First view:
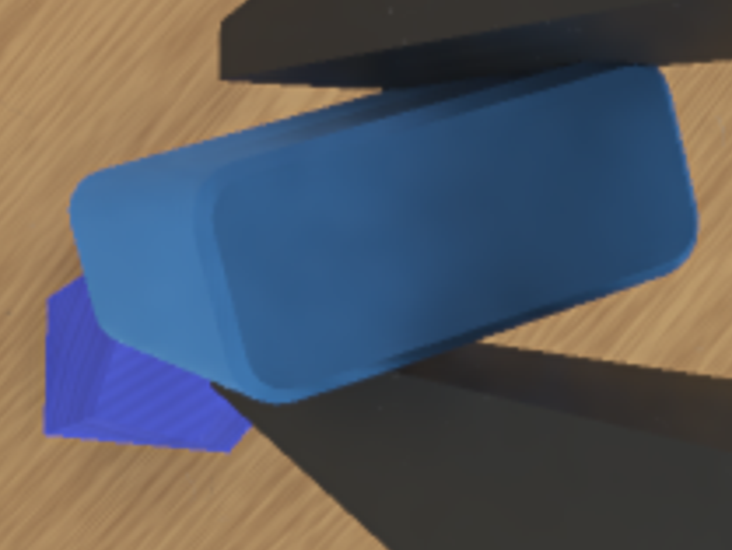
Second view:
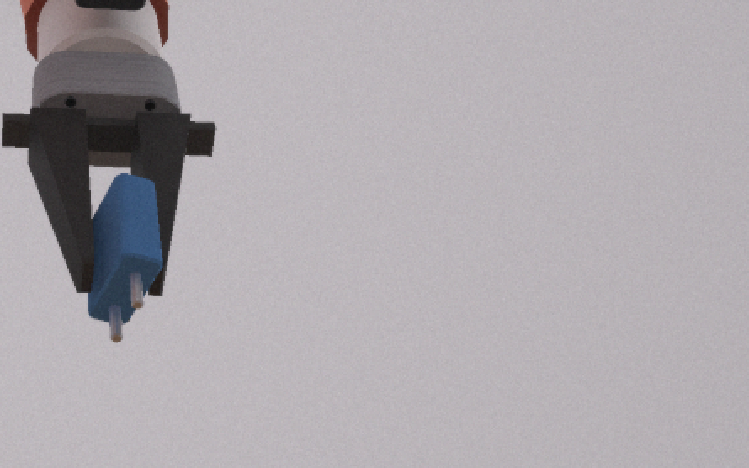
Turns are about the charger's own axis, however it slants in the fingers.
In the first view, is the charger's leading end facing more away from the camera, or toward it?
Away

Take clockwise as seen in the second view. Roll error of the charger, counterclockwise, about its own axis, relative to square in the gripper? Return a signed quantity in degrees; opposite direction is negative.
-17

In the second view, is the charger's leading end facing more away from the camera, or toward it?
Toward
